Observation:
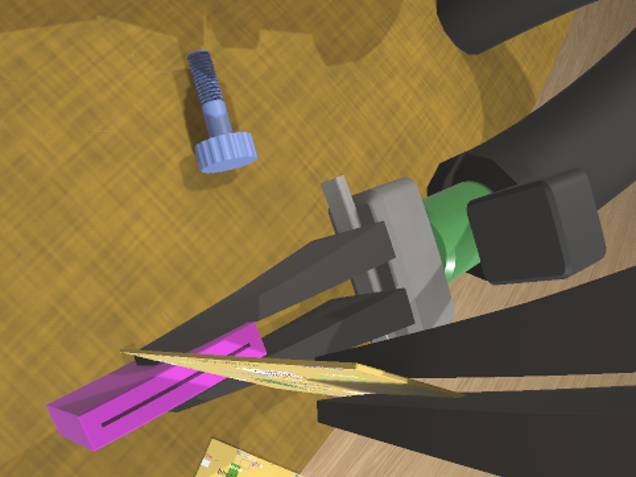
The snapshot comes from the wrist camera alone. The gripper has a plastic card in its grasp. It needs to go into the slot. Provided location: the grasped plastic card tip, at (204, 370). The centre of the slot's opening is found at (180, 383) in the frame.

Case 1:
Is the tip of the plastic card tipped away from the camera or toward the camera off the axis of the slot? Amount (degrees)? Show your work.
If it were straight, the plastic card would be seen about 30° from end-on
It's seen about 31° from end-on
Its back end leans 31 - 30 = 1° away from the camera, so its tip points toward the camera
=> Toward, 1°
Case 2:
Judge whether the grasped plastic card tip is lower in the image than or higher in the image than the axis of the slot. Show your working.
Tip at (204, 370), slot at (180, 383)
Gap along the axis ≈ 7.0 mm
Pushed straight in, it lands at (193, 369)
Its miss has a component of 14.2 px up in the image
Scale that way ≈ 3.37 px/mm
Offset = 14.2 / 3.37 = 4.2 mm
=> Higher
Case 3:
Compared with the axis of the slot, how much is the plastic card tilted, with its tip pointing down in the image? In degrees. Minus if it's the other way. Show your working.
Tip at (204, 370)
50 mm back along its center line: (322, 382)
If it were straight, that would be at (319, 374)
The difference has a component of 8.3 px down in the image
At about 4.71 px/mm, that's 8.3 / 4.71 = 1.8 mm
Its back end leans asin(1.8 / 50) = 2° that way, so its tip points up in the image
=> -2
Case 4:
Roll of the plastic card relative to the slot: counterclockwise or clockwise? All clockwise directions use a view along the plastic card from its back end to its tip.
Clockwise
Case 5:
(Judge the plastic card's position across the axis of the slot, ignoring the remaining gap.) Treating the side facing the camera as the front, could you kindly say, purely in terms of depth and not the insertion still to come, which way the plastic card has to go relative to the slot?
Toward the front
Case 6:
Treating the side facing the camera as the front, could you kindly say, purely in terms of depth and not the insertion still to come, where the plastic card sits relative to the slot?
Behind it
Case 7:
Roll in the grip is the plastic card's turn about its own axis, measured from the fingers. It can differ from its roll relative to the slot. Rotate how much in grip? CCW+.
+15°
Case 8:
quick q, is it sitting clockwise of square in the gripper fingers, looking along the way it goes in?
yes
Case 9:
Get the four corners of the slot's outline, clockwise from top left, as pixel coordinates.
(103, 422), (246, 344), (248, 347), (105, 426)
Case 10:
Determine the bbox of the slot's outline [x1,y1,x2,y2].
[103, 344, 248, 426]
